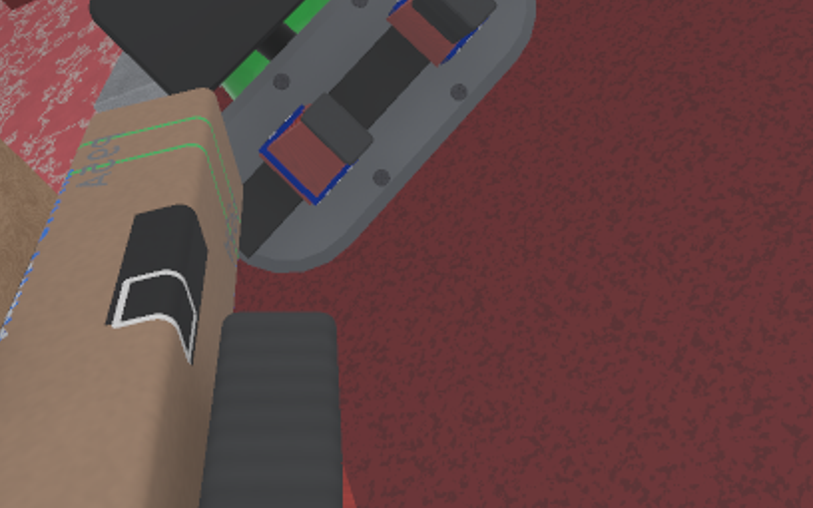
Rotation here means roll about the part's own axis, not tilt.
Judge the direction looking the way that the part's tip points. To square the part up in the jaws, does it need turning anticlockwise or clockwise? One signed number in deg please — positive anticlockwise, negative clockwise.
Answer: -15
